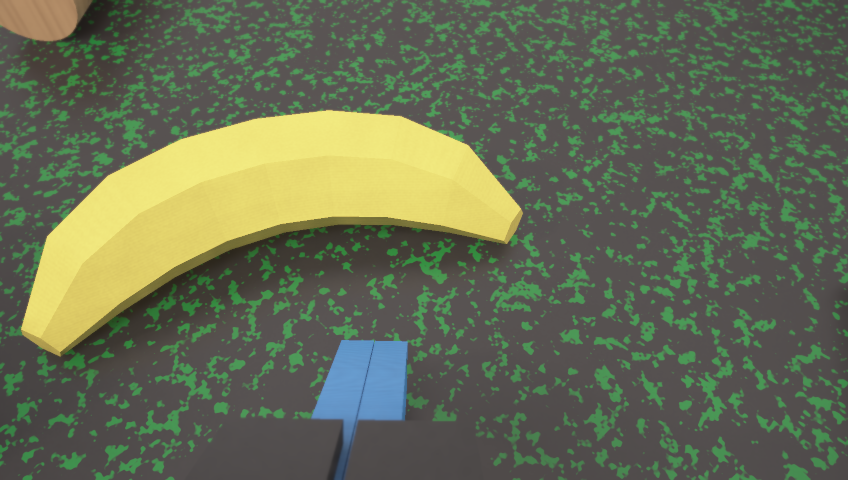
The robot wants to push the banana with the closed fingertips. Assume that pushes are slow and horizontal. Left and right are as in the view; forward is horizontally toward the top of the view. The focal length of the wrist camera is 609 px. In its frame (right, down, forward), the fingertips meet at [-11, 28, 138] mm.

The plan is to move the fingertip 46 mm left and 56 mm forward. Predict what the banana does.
It slides, and turns clockwise by about 20° (seen from above).

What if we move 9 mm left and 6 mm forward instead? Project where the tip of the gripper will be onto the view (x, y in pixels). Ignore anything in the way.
[339, 339]

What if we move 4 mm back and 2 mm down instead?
[374, 387]
